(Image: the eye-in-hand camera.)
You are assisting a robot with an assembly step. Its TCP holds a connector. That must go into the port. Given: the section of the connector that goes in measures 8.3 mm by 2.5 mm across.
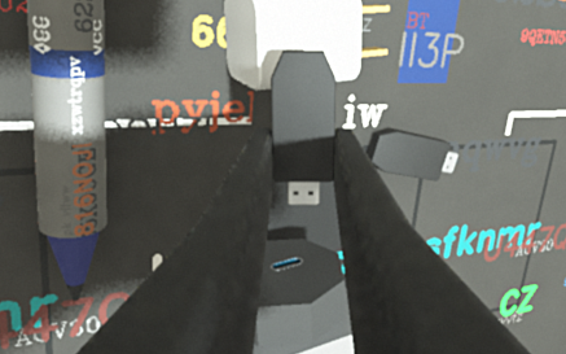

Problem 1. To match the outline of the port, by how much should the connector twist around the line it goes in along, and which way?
Anticlockwise, 26°.
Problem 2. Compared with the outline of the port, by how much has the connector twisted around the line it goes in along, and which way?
Clockwise, 26°.
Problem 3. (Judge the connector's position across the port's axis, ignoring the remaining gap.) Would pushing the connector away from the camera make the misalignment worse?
No
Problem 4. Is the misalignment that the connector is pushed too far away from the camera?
No
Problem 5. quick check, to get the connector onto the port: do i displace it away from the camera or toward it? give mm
away from the camera, 13.2 mm
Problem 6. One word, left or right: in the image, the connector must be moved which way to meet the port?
left
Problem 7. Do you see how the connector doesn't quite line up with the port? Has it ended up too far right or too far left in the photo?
It's ended up too far right.
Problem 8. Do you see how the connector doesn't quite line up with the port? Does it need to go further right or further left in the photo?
It needs to go further left.
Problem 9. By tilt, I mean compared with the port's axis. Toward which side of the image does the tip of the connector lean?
Left
